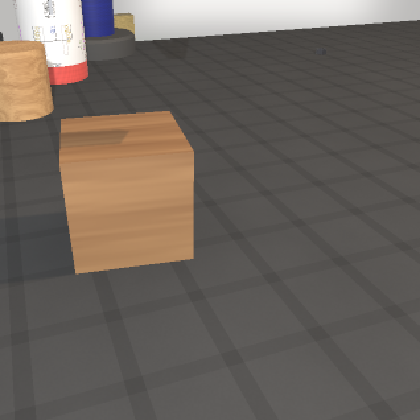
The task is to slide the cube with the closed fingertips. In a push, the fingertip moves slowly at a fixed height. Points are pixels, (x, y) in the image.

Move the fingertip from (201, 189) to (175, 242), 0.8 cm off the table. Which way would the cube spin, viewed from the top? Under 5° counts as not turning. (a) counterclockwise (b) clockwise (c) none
b
